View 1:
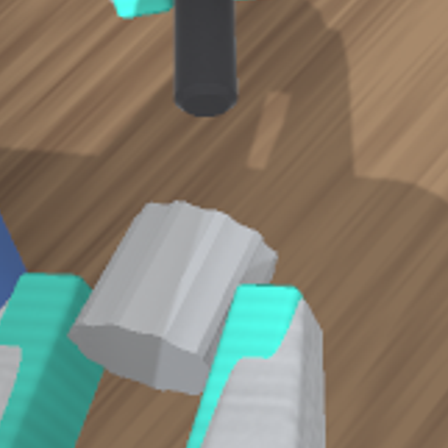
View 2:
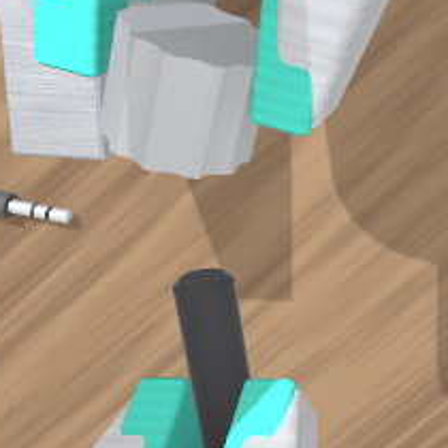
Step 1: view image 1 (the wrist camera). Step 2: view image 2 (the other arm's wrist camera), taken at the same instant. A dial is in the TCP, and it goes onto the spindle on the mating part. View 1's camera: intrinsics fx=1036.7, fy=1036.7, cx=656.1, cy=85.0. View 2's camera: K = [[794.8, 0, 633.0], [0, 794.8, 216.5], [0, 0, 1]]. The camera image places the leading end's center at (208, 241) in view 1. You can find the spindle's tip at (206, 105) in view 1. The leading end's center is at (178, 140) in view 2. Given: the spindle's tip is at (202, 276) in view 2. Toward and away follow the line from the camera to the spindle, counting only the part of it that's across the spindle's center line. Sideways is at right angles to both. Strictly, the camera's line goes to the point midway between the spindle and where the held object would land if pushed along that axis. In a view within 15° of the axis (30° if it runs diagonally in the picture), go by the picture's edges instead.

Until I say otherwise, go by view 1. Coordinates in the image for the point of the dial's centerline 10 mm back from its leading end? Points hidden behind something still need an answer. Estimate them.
(167, 320)
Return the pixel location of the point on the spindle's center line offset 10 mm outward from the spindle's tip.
(207, 177)
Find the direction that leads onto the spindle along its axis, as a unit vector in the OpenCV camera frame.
[-0.23, -0.83, 0.50]
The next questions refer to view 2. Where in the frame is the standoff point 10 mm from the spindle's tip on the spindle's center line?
(189, 203)
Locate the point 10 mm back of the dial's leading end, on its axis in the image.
(193, 67)
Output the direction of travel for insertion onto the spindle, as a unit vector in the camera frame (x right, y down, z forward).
[-0.03, 0.93, 0.35]
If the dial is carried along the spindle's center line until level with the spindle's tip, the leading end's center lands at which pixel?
(202, 276)
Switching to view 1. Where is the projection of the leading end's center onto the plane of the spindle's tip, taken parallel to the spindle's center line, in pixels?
(206, 105)
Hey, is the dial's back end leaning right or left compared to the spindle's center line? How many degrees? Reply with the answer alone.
left, 25°
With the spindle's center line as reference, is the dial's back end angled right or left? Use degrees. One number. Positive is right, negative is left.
-25
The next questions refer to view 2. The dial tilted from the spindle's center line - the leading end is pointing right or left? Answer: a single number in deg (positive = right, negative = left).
-16
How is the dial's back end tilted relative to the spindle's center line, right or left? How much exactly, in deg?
right, 16°
